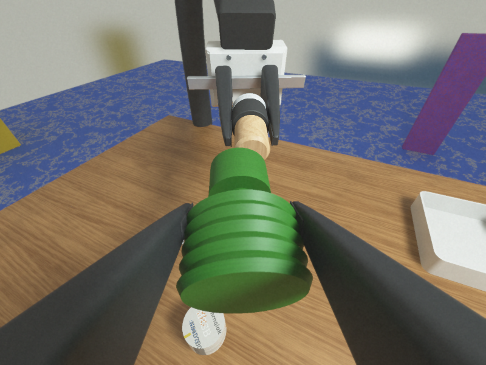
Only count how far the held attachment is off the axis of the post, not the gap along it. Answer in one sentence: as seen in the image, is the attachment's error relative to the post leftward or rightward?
Its error is leftward.

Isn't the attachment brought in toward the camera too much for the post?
Yes

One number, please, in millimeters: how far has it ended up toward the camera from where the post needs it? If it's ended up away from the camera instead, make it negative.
+3.0 mm

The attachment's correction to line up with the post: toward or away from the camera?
Away

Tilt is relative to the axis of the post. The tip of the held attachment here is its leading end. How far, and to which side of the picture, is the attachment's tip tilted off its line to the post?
2° to the left

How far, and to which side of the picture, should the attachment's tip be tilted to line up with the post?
2° to the right

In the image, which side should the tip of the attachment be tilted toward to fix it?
Right
